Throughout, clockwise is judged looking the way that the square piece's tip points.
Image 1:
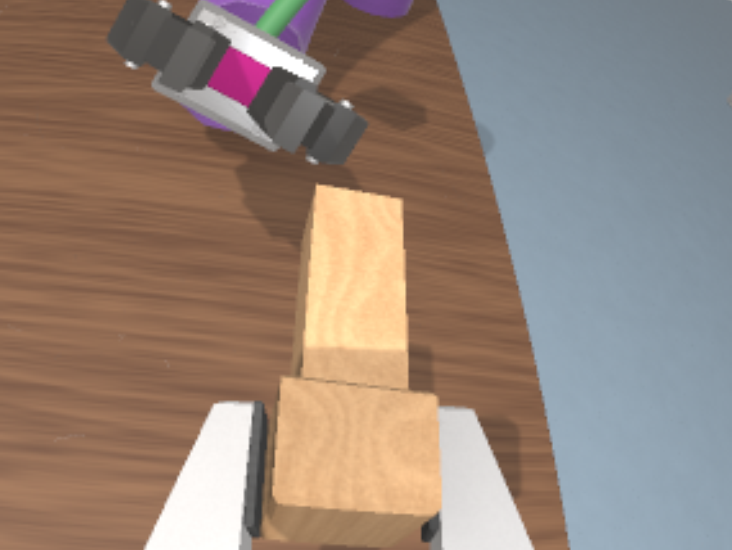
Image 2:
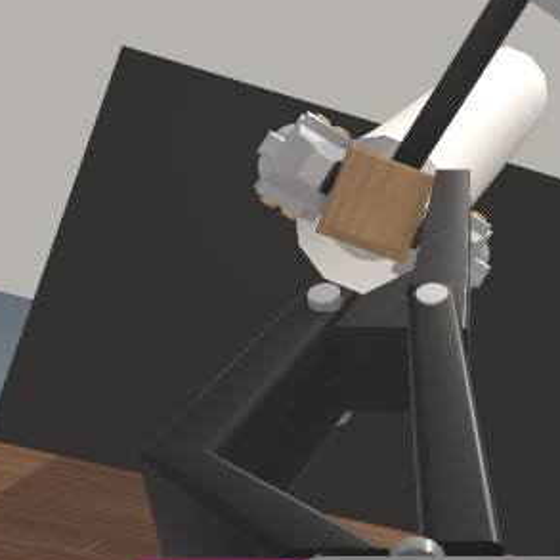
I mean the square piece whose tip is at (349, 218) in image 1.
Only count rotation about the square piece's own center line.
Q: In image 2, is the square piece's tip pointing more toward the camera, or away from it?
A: Toward
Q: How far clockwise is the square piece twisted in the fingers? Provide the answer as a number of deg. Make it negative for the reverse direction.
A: +11
